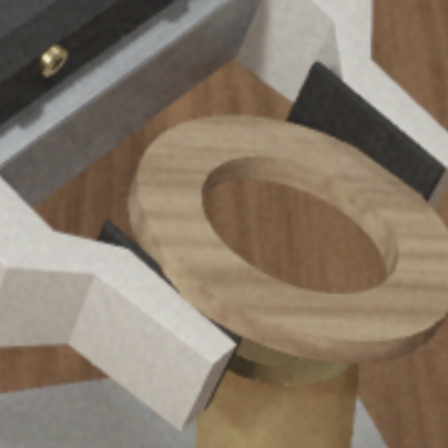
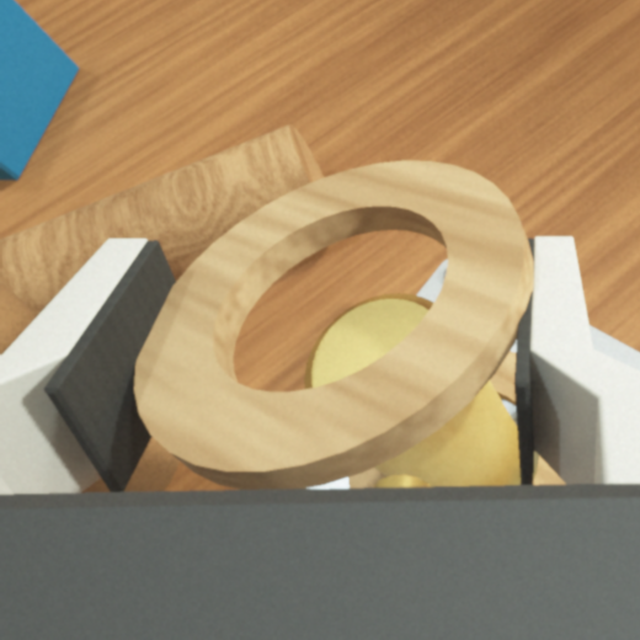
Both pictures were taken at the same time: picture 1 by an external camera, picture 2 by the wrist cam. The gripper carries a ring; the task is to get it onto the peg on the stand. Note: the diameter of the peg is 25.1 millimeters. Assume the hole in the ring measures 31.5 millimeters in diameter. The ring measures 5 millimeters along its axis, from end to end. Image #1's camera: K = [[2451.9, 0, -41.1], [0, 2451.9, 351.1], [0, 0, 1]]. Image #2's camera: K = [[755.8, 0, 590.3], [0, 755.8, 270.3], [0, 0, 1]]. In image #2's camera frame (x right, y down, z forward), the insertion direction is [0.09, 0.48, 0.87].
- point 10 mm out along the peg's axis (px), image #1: (286, 273)
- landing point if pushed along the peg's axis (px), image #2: (385, 357)
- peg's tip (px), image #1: (282, 326)
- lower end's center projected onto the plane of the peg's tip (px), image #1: (282, 330)
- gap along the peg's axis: 15.6 mm
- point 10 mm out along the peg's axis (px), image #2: (356, 334)
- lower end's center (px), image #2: (347, 313)
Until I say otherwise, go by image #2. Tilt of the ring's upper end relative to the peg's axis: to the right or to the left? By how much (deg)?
8° left
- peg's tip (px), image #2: (380, 361)
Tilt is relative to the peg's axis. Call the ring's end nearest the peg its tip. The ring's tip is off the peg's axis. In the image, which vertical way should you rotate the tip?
Up
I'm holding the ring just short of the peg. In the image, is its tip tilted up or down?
Down
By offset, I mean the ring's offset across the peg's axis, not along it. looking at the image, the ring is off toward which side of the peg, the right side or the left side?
the right side
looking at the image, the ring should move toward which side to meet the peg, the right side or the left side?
the left side
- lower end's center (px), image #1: (289, 246)
